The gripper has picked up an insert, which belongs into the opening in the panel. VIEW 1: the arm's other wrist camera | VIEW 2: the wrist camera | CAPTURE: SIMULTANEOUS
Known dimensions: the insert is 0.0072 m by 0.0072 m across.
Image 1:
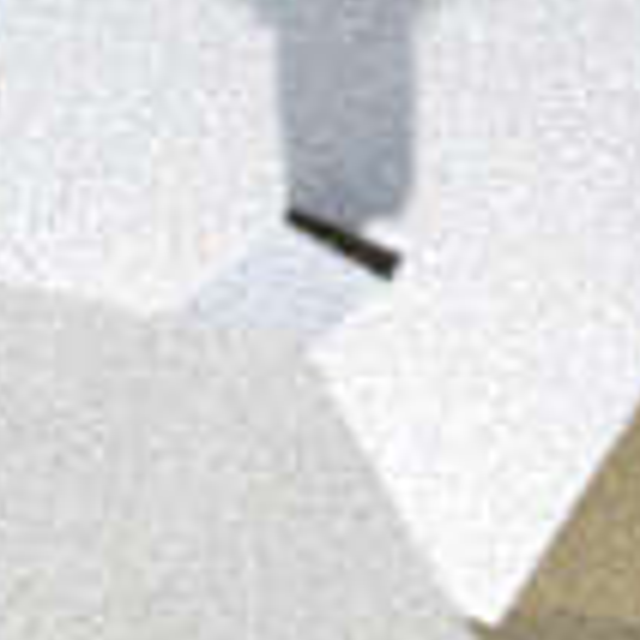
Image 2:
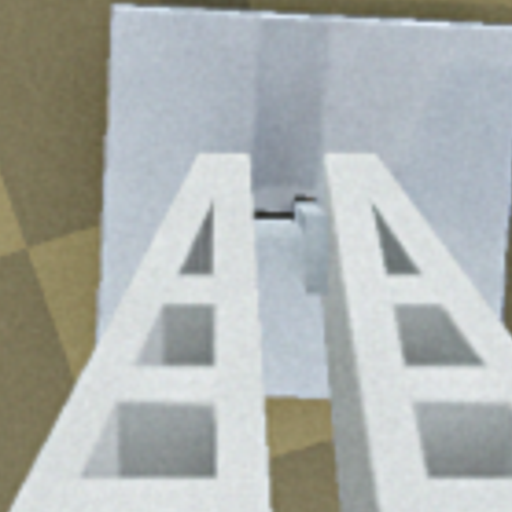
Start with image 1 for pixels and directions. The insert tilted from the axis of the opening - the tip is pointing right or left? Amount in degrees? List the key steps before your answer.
Tip at [315, 300]
10 mm back along its center line: [232, 372]
If it were straight, that would be at [282, 393]
The difference has a component of 53.9 px left
At about 17.99 px/mm, that's 53.9 / 17.99 = 3.0 mm
Its rear end leans asin(3.0 / 10) = 17° that way, so its tip points right
Final answer: 17° right
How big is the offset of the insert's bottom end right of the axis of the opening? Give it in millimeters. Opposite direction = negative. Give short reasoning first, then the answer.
Tip at [315, 300], opening at [323, 279]
Gap along the axis ≈ 2.4 mm
Pushed straight in, it lands at [323, 280]
Its miss has a component of 0.3 px left
Scale that way ≈ 16.57 px/mm
Offset = 0.3 / 16.57 = 0.0 mm
Final answer: 0.0
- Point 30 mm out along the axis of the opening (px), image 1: [211, 592]
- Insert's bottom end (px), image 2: [280, 235]
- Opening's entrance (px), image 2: [279, 227]
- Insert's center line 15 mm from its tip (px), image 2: [284, 244]
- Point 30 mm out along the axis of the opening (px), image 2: [296, 342]
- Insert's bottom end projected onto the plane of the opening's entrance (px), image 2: [279, 227]
